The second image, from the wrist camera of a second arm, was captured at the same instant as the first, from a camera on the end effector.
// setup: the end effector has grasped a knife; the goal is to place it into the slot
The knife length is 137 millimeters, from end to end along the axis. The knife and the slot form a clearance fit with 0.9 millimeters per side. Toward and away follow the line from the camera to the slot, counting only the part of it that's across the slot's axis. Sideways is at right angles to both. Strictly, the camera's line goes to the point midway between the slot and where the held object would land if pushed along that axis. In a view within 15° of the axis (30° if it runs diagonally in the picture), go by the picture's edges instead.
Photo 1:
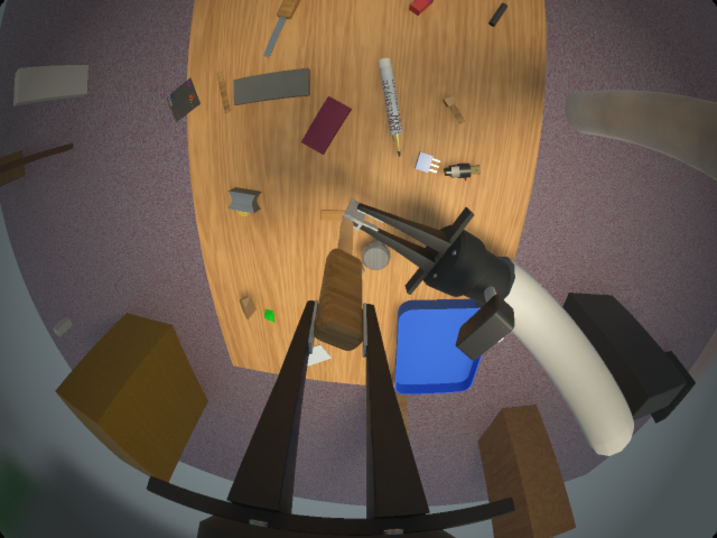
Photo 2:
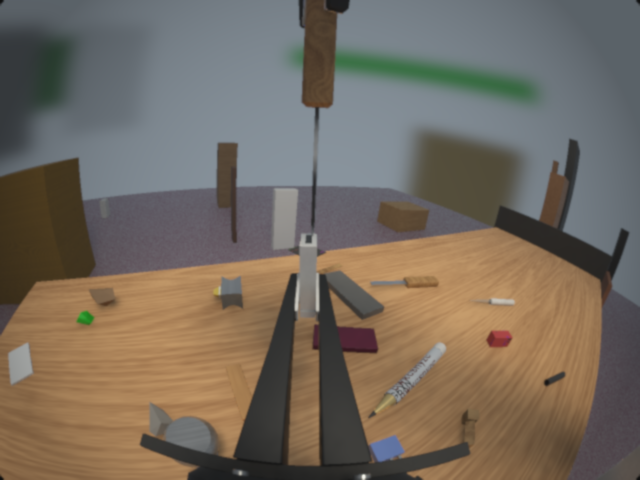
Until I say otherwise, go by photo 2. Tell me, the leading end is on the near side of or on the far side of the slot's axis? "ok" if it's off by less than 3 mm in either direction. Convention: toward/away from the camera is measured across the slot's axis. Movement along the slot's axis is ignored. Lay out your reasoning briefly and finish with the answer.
Photo 2: leading end at (313, 231), slot at (308, 239)
Photo 1: leading end at (347, 218), slot at (351, 222)
Let g be the gap along the axis, d the offset away from photo 2's camera, and s the offset to the right in photo 2
s ≈ 2.3 mm
In photo 2 it looks 4.2 mm out along the axis: 0.93 g + 0.37 d = 4.2
In photo 1 it looks -4.3 mm across the axis (right is positive): -0.99 d + 0.14 s = -4.3
Solving: g = 2.7 mm, d = 4.7 mm
So: far side

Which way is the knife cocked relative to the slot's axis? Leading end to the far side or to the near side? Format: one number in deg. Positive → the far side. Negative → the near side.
7

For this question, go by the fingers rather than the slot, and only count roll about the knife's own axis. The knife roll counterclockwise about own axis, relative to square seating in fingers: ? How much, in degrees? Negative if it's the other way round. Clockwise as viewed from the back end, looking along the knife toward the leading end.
-27

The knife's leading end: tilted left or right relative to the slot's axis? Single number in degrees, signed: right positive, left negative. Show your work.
Leading end at (313, 231)
50 mm back along its center line: (316, 141)
If it were straight, that would be at (315, 141)
The difference has a component of 0.7 px right
At about 1.98 px/mm, that's 0.7 / 1.98 = 0.4 mm
Its back end leans asin(0.4 / 50) = 0° that way
So: 0

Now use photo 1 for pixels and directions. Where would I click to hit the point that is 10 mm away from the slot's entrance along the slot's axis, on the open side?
(349, 226)

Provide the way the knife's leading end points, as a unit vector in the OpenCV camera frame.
[0.00, -0.56, 0.83]

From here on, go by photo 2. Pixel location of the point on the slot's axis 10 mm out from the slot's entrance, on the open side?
(309, 221)

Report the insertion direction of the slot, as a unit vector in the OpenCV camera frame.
[-0.03, 0.93, 0.37]

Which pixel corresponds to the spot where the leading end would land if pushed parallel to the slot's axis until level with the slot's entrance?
(313, 236)

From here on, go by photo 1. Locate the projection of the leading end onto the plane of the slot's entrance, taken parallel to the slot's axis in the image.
(348, 217)
